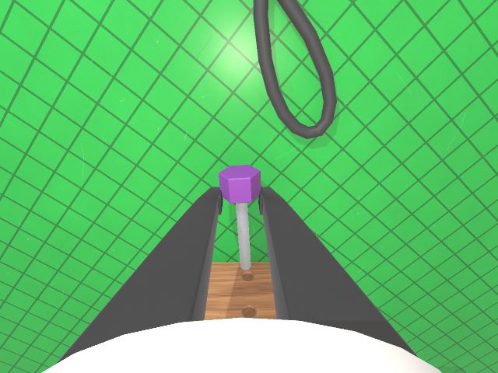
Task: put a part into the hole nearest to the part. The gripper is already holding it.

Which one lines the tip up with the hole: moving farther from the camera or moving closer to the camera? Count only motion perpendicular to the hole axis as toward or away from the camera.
Closer
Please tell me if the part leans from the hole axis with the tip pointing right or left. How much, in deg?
4° right
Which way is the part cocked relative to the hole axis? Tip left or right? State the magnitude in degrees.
4° right
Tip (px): (245, 268)
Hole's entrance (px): (248, 276)
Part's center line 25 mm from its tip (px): (243, 235)
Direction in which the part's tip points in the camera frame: [0.05, 0.90, 0.42]
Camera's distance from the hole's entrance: 18.6 cm
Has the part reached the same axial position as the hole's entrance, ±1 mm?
No
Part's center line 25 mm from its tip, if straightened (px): (246, 235)
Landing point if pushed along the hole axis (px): (245, 273)
